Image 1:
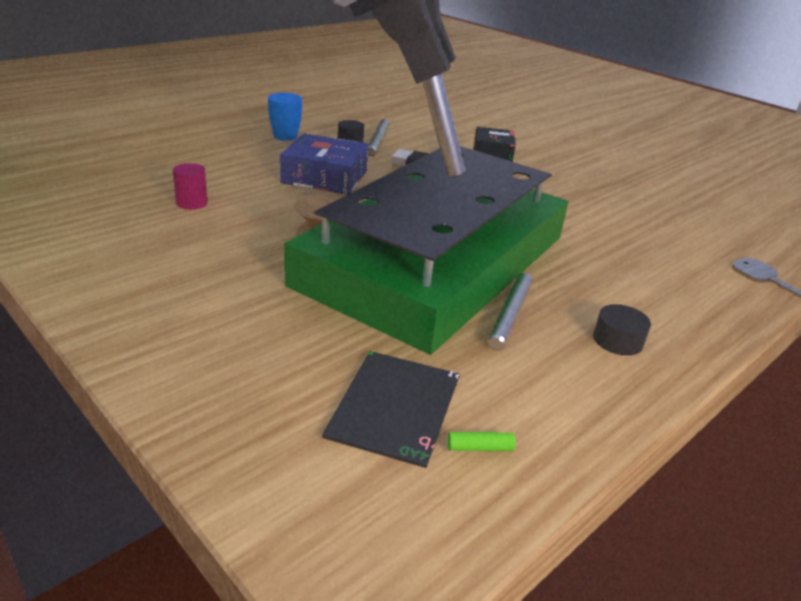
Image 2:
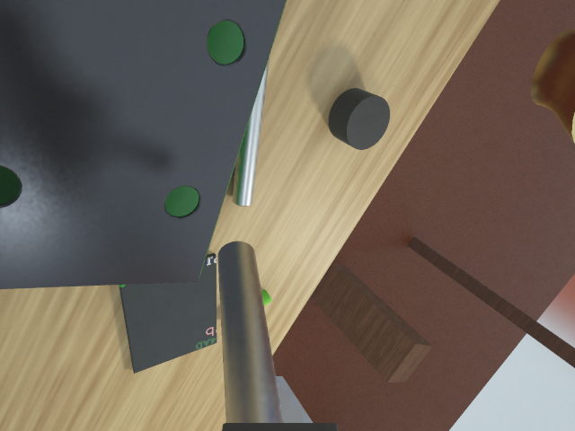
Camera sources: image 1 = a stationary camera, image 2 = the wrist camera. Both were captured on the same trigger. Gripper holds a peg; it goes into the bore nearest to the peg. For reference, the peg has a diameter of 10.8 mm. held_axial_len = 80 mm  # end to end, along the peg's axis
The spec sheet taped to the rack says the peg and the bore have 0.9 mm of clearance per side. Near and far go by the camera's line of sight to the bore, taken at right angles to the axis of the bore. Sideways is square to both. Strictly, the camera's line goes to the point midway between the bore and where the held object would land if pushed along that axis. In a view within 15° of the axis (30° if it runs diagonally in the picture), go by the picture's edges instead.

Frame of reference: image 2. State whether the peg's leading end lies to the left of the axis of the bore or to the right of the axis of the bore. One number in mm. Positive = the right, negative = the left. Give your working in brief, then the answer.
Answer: Tip at [236, 252], bore at [183, 202]
Gap along the axis ≈ 35.2 mm
Pushed straight in, it lands at [194, 198]
Its miss has a component of 11.4 px to the right
Scale that way ≈ 2.88 px/mm
Offset = 11.4 / 2.88 = 4.0 mm
Answer: 4.0
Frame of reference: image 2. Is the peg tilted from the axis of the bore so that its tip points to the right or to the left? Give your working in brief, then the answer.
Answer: Tip at [236, 252]
30 mm back along its center line: [245, 337]
If it were straight, that would be at [289, 322]
The difference has a component of 44.4 px to the left
At about 4.37 px/mm, that's 44.4 / 4.37 = 10.2 mm
Its tail end leans asin(10.2 / 30) = 20° that way, so its tip points to the right
Answer: right
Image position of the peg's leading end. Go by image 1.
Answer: [456, 173]
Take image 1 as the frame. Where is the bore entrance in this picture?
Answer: [442, 228]
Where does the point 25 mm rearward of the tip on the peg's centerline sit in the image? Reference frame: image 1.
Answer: [445, 132]
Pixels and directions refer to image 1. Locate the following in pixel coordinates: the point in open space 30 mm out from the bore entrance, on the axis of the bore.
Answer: [448, 181]
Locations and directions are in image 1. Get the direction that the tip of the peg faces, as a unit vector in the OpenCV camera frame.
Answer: [0.29, 0.82, 0.49]
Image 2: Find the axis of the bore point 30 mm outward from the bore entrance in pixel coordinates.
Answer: [216, 249]
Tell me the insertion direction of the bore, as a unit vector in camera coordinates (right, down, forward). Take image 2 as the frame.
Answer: [-0.50, -0.47, 0.73]
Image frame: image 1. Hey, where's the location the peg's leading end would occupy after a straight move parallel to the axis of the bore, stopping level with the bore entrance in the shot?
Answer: [449, 229]
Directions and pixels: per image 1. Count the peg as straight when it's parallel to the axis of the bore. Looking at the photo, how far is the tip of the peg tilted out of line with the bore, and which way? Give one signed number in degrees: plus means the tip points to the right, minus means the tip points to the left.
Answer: 21°
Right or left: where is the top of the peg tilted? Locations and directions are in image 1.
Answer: left
